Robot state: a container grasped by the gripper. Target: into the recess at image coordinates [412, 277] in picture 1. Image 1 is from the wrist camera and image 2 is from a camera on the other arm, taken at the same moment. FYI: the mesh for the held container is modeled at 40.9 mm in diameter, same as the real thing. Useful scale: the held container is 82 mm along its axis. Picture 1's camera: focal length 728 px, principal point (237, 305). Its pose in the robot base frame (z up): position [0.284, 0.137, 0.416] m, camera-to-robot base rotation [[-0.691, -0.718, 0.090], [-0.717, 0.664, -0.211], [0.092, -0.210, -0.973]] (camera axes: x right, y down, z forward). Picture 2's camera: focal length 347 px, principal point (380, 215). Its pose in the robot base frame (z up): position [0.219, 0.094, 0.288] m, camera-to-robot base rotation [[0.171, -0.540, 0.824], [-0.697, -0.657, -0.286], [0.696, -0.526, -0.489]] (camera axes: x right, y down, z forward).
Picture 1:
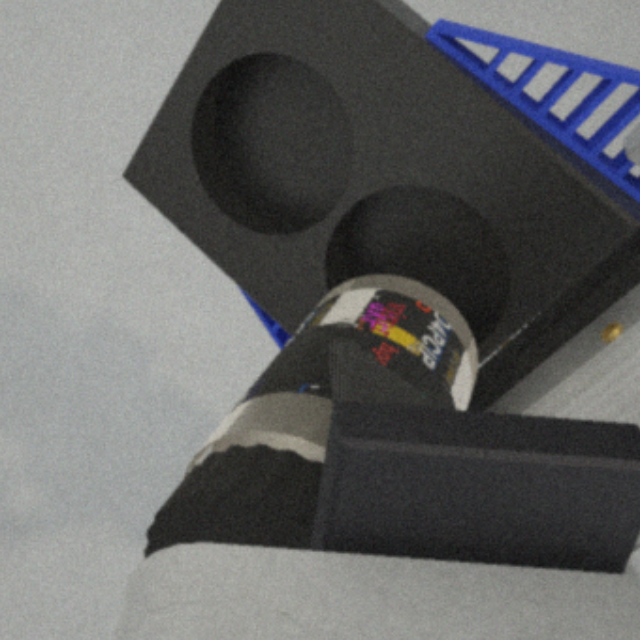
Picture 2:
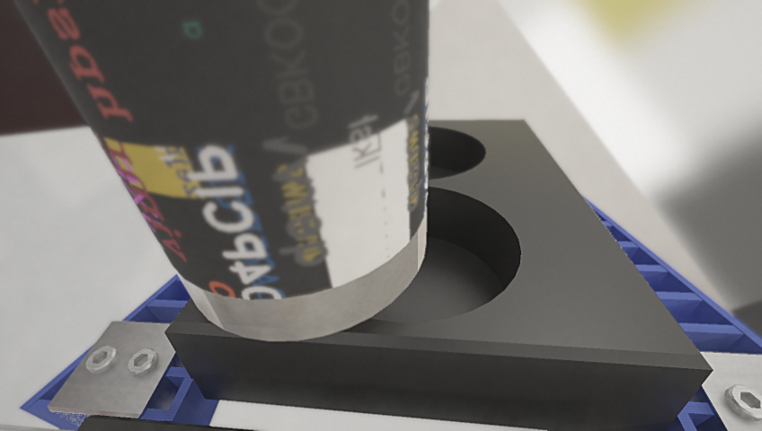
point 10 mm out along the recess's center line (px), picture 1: (399, 291)
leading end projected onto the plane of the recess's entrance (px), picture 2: (315, 259)
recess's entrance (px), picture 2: (406, 235)
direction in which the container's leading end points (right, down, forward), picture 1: [0.42, -0.40, 0.81]
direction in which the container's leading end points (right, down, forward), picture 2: [0.07, 0.80, 0.60]
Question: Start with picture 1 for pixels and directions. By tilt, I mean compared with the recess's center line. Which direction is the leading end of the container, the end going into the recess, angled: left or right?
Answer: left
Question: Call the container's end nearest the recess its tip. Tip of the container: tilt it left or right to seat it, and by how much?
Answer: Right by 3°
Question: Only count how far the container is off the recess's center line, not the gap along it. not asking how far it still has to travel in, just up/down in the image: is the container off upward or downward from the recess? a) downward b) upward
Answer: a
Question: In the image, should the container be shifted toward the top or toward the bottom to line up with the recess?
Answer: Toward the top
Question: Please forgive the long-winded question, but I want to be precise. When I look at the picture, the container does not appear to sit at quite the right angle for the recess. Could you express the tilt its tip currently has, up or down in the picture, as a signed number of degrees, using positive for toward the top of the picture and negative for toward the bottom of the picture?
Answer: +3°
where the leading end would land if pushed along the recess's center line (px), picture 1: (394, 345)
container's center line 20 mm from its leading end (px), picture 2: (288, 148)
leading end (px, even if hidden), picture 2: (313, 248)
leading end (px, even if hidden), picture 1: (391, 350)
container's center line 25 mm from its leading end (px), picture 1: (361, 403)
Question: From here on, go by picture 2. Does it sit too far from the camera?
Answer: No.
